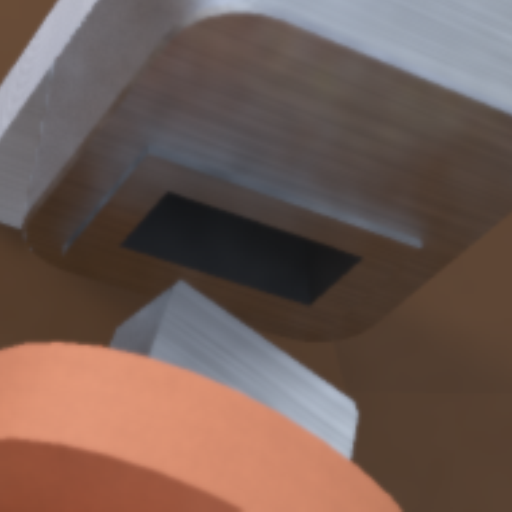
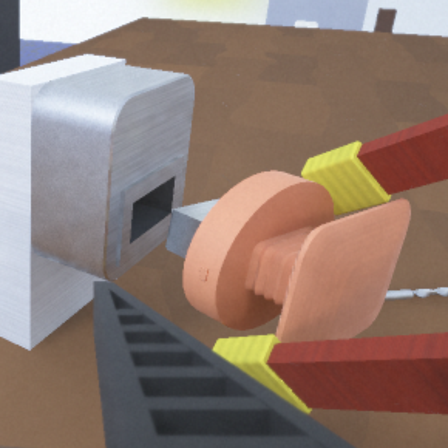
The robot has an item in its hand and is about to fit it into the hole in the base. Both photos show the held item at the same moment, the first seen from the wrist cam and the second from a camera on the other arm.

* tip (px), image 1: [239, 361]
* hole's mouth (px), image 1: [242, 251]
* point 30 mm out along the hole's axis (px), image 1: [237, 497]
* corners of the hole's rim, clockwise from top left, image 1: [167, 190], [364, 257], [309, 306], [118, 246]
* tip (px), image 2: [196, 221]
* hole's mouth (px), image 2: [153, 208]
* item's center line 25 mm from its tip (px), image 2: [270, 252]
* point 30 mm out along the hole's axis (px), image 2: [247, 234]
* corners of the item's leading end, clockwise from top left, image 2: [172, 209], [226, 197], [218, 231], [165, 246]
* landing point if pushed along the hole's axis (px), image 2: [153, 208]
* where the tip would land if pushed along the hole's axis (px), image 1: [241, 252]
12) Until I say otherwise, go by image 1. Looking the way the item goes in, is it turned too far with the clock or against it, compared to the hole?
With it
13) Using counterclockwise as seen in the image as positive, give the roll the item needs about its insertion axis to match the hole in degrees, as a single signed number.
6.5
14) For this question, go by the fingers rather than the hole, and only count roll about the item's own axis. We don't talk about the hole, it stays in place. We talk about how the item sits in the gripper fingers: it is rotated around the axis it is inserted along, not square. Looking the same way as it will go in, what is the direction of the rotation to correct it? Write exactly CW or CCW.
CCW
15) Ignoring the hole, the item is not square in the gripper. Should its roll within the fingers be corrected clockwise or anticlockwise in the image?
Anticlockwise
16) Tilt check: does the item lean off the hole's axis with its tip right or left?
right
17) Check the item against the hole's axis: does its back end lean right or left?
left
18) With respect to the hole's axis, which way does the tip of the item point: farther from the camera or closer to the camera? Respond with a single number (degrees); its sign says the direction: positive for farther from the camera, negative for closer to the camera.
7.2
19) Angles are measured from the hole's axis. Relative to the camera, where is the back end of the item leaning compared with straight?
Toward the camera
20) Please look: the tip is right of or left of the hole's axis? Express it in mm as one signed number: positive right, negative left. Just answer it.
0
